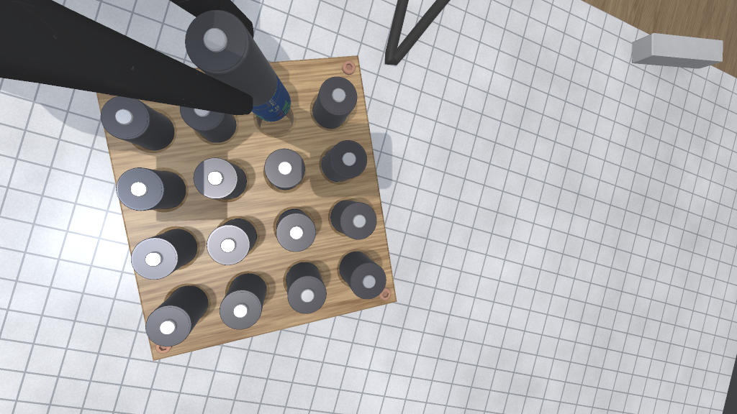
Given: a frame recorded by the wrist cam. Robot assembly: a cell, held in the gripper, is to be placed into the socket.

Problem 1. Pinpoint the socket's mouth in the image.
(275, 116)

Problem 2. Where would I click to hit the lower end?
(271, 102)

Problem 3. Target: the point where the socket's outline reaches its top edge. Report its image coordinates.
(275, 98)

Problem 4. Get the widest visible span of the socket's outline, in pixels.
39 px

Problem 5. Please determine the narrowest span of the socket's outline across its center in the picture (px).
36 px

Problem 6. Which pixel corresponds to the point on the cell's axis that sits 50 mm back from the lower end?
(216, 41)

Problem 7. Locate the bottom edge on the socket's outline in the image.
(275, 135)

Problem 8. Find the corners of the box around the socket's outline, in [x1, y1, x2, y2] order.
[256, 98, 293, 135]

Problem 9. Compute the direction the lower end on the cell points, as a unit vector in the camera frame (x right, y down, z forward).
[-0.03, -0.03, 1.00]

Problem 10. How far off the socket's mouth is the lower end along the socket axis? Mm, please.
Unclear from nearly end-on: about 5 to 22 mm. A look from the side would settle it.

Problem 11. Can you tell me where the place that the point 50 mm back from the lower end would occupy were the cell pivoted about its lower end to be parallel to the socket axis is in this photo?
(262, 46)

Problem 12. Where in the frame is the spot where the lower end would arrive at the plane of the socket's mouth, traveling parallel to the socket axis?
(273, 113)

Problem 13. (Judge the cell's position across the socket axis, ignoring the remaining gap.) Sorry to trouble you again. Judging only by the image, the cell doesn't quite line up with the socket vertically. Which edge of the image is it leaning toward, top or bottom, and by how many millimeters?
Top, 1.1 mm

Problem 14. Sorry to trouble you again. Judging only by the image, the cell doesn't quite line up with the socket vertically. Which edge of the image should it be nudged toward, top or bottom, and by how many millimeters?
Bottom, 1.1 mm

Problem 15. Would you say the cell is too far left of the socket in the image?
Yes

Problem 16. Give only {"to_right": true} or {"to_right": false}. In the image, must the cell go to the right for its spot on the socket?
{"to_right": true}

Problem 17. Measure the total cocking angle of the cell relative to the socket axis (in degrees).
11 degrees
